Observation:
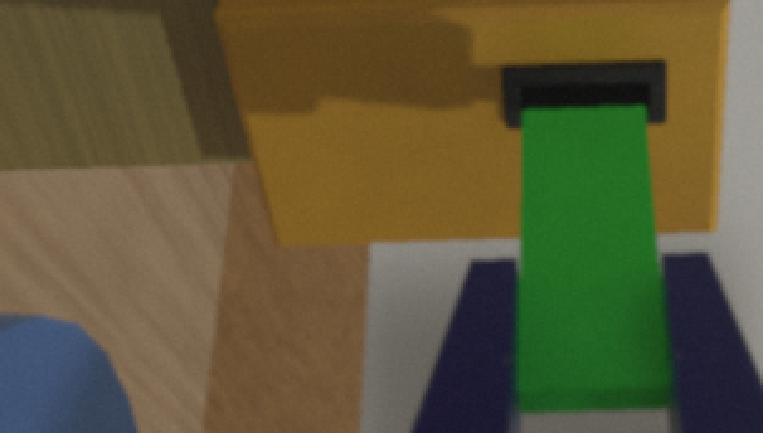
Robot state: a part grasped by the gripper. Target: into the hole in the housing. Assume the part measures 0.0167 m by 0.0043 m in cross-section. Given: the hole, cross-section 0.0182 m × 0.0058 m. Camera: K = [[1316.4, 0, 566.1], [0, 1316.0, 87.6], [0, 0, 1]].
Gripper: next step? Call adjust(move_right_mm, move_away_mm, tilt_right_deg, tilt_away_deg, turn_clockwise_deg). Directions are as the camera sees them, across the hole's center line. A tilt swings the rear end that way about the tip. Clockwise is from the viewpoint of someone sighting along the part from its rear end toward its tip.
adjust(0.2, 0.3, 0, 0, 0)
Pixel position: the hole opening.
[585, 100]
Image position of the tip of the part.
[583, 118]
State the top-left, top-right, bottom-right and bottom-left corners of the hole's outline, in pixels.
[518, 87], [650, 82], [649, 113], [521, 118]
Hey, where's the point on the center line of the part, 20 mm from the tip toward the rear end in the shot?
[587, 225]
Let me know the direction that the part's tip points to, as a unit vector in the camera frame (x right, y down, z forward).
[-0.01, -0.65, 0.76]
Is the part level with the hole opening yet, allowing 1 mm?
No
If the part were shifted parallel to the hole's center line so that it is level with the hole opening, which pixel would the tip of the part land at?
[583, 99]
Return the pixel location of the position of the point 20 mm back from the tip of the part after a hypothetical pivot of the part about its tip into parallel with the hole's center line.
[587, 225]
